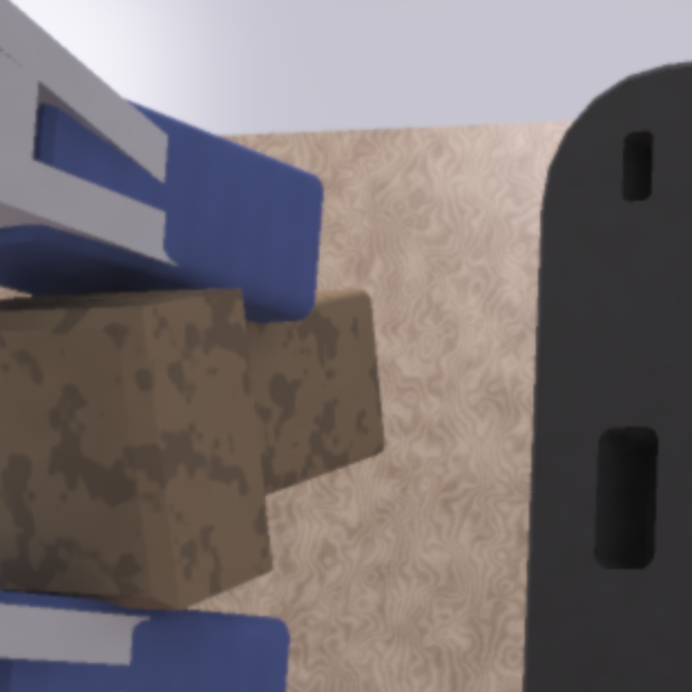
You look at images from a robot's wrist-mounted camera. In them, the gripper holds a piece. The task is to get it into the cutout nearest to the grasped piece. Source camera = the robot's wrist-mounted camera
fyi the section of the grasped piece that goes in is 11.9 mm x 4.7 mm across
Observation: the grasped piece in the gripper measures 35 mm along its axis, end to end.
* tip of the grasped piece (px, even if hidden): [356, 371]
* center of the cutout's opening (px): [626, 498]
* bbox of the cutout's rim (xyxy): [593, 425, 658, 569]
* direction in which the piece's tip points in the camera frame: [0.43, -0.26, 0.86]
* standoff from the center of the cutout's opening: 40.8 mm
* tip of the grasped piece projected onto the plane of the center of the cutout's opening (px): [588, 455]

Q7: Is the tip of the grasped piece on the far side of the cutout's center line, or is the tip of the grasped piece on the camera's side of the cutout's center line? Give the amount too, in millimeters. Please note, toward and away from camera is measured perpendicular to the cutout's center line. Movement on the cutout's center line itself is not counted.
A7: 5.0 mm to the far side

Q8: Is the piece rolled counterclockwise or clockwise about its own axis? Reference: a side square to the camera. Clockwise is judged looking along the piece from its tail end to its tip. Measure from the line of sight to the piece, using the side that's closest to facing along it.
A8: clockwise

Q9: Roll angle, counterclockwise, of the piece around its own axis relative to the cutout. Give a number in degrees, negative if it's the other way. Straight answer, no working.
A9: -2

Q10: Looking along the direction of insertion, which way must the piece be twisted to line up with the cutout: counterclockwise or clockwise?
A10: counterclockwise

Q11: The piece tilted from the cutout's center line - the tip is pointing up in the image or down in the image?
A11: up

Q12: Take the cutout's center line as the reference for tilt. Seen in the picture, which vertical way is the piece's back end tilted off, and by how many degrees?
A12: Down, 18°
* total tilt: 19°
